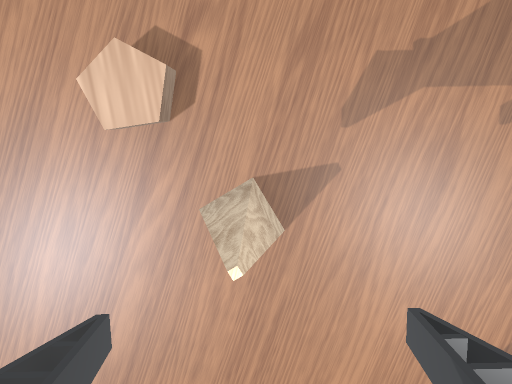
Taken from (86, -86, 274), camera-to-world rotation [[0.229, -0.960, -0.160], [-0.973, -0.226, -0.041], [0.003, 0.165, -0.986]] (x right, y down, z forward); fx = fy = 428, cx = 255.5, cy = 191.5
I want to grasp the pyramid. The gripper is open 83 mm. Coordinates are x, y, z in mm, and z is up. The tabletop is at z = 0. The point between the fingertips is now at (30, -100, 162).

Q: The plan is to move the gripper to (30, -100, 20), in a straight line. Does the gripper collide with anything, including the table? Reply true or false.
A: true

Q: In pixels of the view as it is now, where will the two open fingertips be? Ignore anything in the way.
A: (188, 217) and (325, 215)

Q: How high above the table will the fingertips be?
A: 20 mm

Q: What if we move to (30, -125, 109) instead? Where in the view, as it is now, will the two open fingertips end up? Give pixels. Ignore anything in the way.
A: (214, 281) and (419, 277)

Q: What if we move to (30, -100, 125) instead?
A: (143, 282) and (371, 277)

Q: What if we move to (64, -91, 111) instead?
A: (145, 181) and (362, 176)

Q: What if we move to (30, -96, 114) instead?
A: (139, 269) and (353, 265)
